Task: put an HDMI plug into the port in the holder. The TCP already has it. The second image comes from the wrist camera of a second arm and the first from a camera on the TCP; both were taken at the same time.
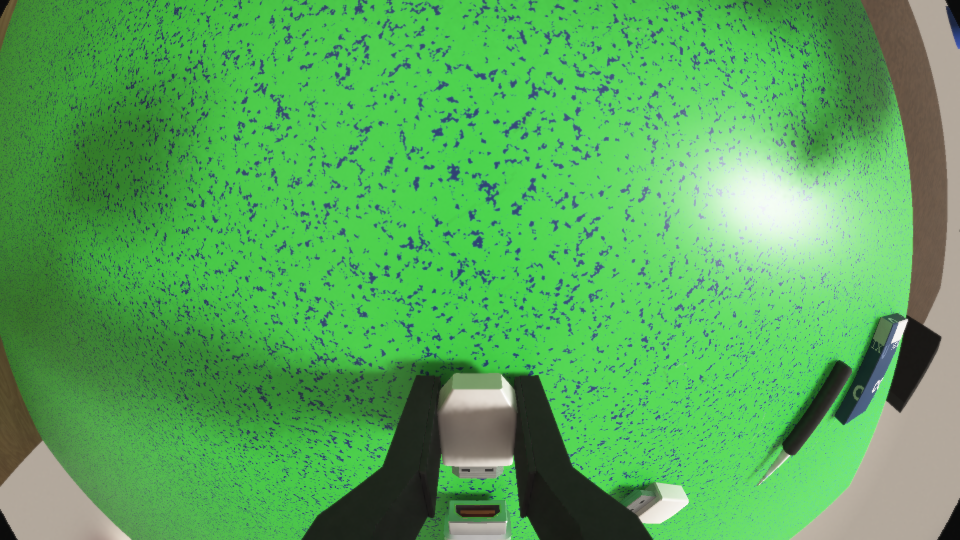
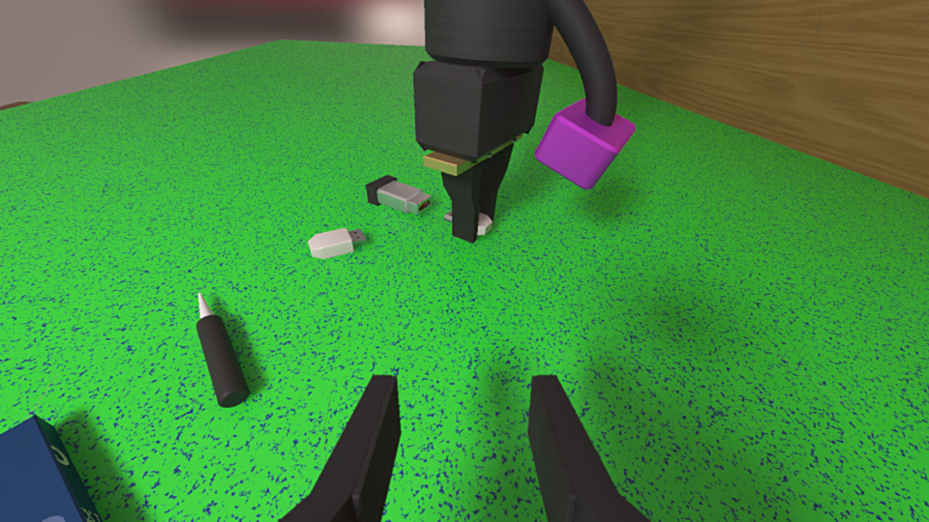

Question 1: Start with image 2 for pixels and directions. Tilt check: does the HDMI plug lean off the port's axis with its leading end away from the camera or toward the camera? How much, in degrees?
0°
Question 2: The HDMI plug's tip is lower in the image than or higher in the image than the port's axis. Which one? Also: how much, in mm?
lower, 0.1 mm
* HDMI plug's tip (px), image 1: (477, 472)
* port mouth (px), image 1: (477, 511)
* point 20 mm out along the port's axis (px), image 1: (477, 478)
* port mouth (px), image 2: (424, 205)
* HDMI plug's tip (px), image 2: (448, 214)
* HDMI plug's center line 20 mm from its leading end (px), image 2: (471, 222)
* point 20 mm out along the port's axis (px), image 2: (445, 212)
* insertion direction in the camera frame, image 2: [-0.85, -0.36, 0.39]
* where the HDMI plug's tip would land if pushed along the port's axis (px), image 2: (424, 205)
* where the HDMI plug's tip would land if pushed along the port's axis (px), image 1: (477, 510)
